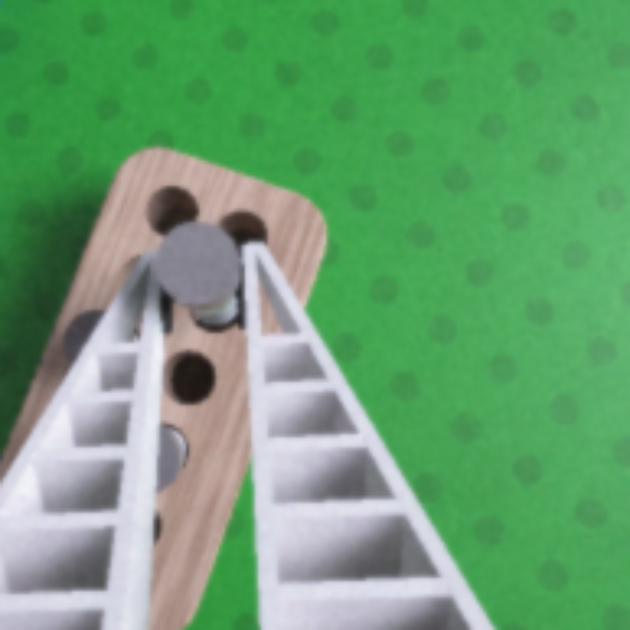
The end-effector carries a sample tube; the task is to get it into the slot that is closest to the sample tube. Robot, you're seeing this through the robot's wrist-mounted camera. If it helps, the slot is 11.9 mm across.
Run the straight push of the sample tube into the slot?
Yes. It's lined up and straight, so slide it straight in.
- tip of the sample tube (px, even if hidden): [214, 300]
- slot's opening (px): [215, 306]
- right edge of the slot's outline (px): [242, 305]
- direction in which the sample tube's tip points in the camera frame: [0.07, 0.18, 0.98]
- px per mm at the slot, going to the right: 4.6
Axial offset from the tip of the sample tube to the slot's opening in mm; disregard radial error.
Can't tell exactly when looking along the axis: about 10 to 31 mm. A look from the side would help.
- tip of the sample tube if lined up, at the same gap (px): [212, 299]
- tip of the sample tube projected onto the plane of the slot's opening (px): [217, 307]
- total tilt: 1 degree
